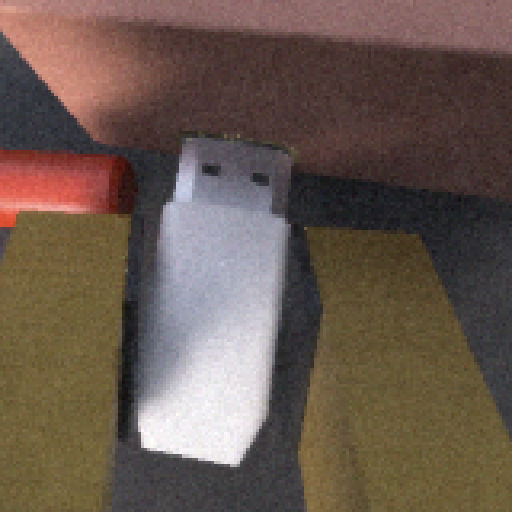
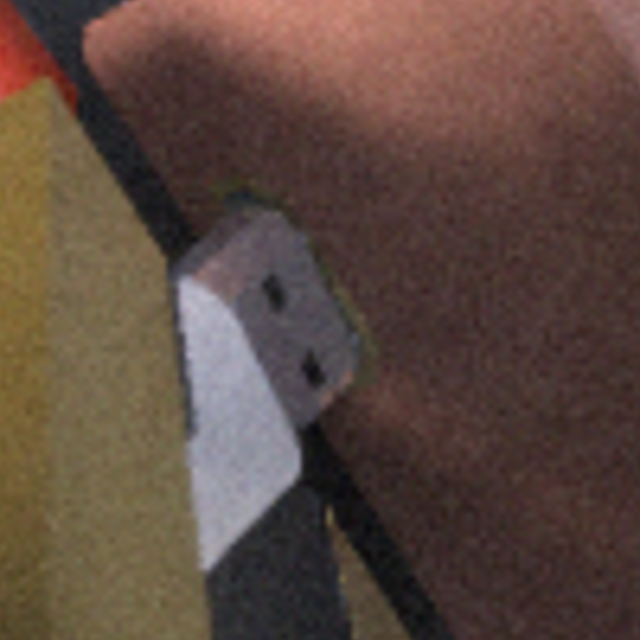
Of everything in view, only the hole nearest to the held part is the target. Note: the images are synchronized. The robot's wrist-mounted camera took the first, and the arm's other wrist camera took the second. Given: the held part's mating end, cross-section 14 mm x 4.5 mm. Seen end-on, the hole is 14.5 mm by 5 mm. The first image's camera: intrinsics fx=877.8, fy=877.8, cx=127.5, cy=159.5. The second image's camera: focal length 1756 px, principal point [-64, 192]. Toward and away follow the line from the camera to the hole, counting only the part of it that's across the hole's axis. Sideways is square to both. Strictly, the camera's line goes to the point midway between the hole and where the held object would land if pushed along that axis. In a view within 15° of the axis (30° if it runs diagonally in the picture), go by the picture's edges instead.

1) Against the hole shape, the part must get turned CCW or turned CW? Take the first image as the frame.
CCW
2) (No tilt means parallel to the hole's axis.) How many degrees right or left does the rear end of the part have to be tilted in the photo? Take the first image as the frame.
2.5° left.
